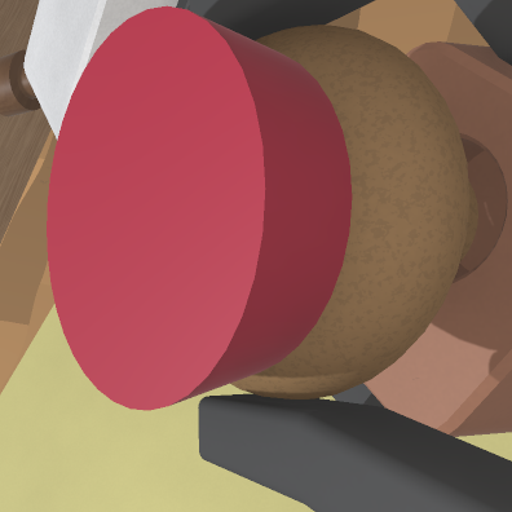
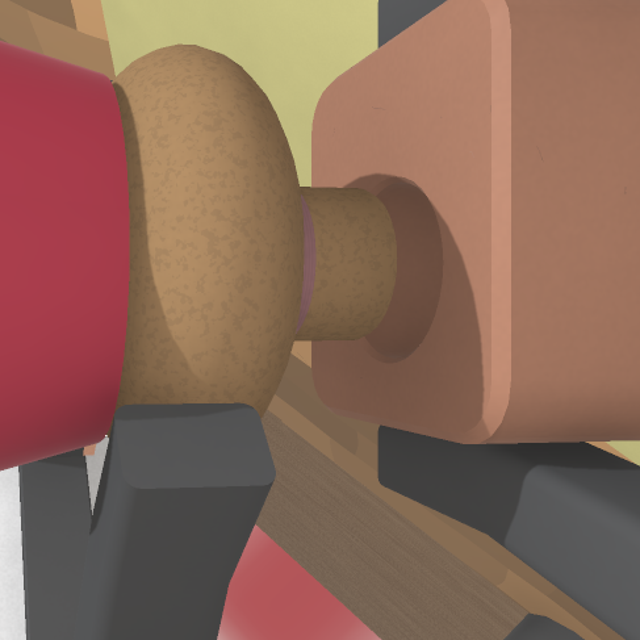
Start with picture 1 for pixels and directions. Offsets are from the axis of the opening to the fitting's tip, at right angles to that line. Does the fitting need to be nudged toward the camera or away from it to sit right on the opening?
Away from it
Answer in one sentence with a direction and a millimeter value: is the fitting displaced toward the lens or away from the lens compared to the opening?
It is displaced 1 mm toward the lens.
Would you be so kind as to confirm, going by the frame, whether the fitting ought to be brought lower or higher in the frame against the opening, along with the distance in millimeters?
Higher, 2 mm
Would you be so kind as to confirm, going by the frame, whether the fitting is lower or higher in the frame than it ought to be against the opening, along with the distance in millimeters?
Lower, 2 mm
